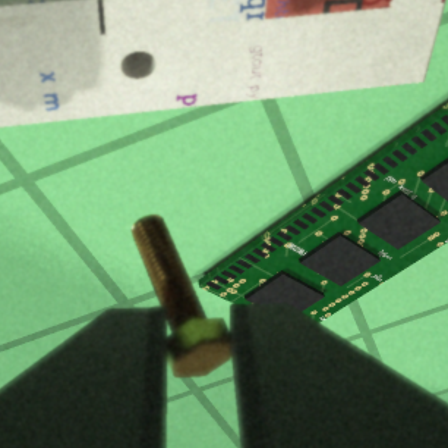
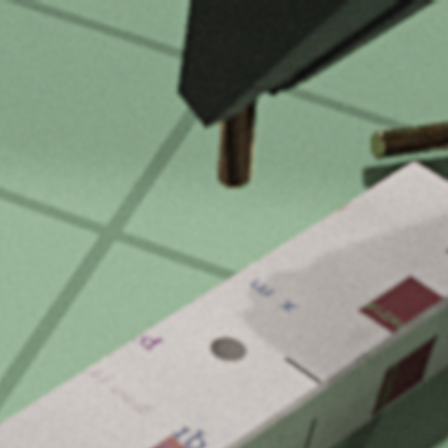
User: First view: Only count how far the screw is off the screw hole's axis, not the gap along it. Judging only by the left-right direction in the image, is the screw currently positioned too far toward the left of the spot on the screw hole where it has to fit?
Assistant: Yes

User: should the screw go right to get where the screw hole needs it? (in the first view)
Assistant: yes

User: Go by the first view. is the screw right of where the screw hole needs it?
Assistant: no

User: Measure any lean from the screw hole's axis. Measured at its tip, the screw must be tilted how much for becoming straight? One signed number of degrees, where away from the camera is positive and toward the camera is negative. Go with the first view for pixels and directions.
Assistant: +2°

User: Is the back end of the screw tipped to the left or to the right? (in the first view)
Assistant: right

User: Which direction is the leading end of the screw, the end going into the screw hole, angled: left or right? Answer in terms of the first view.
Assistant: left

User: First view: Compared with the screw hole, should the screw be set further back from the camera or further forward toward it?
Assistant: Further forward

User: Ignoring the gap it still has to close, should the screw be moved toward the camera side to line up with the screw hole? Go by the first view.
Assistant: Yes

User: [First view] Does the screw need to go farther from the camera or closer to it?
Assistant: Closer to the camera, by 5.5 mm.
